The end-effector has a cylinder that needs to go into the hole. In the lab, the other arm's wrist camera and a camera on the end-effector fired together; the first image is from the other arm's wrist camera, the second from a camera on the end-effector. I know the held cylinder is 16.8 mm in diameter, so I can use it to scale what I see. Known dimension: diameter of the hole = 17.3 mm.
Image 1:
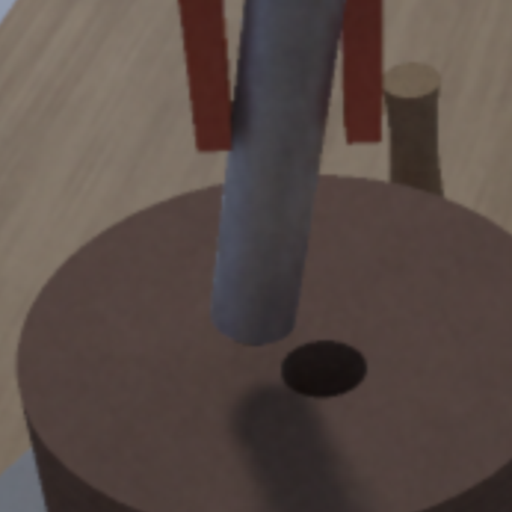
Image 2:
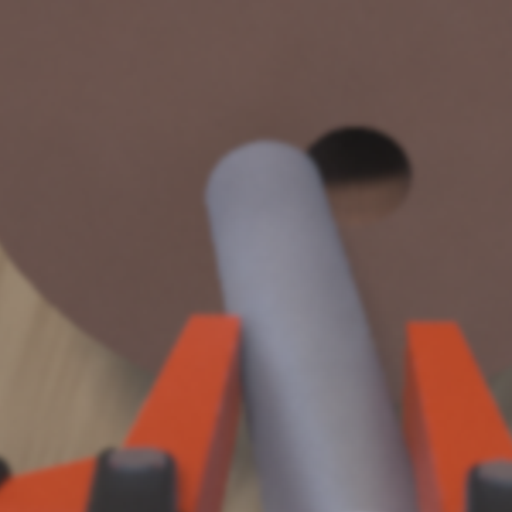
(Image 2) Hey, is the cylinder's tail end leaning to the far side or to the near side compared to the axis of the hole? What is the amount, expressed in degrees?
1° to the near side
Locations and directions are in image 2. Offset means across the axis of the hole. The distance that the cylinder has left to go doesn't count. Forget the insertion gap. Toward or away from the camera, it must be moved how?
Away from the camera
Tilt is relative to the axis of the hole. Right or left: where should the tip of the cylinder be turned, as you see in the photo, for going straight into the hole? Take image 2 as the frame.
right
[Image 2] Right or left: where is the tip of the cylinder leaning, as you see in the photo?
left
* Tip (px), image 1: (251, 324)
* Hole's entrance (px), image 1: (323, 368)
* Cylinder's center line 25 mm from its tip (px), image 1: (265, 218)
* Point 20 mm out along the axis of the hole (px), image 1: (320, 288)
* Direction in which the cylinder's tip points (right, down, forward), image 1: [-0.13, 0.69, 0.71]
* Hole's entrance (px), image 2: (355, 176)
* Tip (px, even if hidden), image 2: (262, 186)
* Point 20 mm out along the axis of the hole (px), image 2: (355, 245)
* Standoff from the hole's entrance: 9 mm
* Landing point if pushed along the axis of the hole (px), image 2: (265, 155)
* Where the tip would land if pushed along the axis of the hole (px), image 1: (255, 361)
